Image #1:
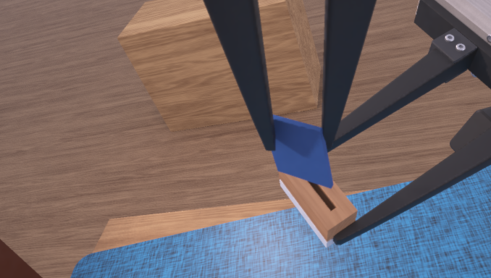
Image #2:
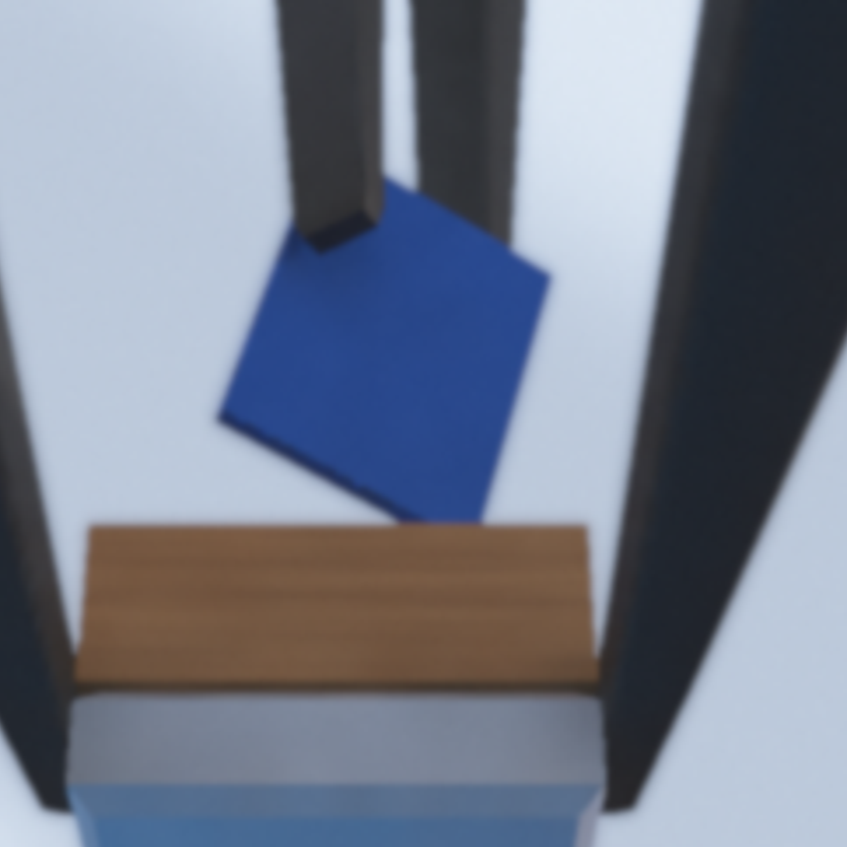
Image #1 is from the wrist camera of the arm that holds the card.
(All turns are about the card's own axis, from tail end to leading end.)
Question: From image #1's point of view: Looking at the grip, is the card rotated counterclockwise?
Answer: No

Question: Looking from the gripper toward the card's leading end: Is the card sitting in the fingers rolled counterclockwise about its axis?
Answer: No

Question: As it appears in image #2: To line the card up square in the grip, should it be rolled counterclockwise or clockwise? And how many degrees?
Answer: Clockwise, 29.3°

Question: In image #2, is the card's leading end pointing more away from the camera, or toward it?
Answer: Toward
